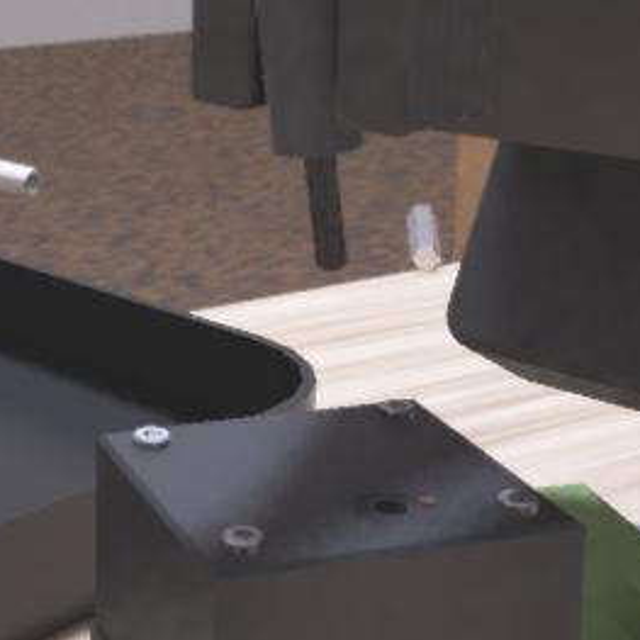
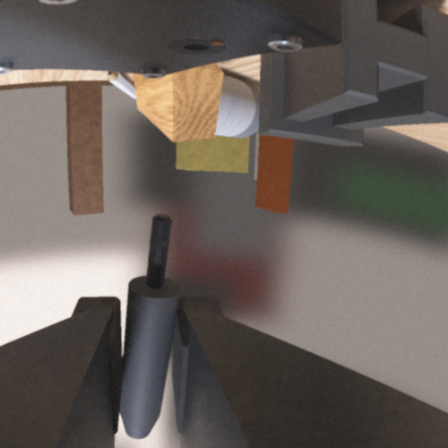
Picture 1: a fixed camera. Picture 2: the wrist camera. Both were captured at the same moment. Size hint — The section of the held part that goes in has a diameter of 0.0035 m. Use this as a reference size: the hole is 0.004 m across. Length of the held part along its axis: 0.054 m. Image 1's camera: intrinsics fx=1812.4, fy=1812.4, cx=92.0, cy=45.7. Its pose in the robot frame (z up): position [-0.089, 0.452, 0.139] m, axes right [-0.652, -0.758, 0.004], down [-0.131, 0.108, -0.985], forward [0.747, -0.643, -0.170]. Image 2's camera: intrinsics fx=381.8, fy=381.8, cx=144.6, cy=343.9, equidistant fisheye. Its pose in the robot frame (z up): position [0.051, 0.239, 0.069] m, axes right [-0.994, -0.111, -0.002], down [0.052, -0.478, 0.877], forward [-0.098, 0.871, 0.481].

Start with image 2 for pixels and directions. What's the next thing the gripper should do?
Tilt the held part's rear end 5.6° right and 5.3° towards the camera, pivoting on its tip. Move the held part 5.2 mm right and 5.7 mm towards the camera. Then push it straight in.
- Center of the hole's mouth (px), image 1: (390, 508)
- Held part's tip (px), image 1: (332, 267)
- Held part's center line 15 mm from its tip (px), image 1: (317, 137)
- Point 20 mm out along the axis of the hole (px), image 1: (396, 340)
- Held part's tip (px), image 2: (162, 215)
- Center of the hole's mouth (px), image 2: (196, 47)
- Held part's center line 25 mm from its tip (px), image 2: (148, 334)
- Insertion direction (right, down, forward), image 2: [0.00, -0.88, -0.48]
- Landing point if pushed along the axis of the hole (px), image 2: (164, 55)
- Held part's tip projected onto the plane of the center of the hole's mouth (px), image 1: (325, 512)
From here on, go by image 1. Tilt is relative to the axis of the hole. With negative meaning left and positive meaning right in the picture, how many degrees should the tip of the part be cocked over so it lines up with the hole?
-7.5°
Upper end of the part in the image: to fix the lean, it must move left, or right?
right
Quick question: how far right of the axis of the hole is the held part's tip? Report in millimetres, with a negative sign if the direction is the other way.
-7.3
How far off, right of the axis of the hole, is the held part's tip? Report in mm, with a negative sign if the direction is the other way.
-7.3
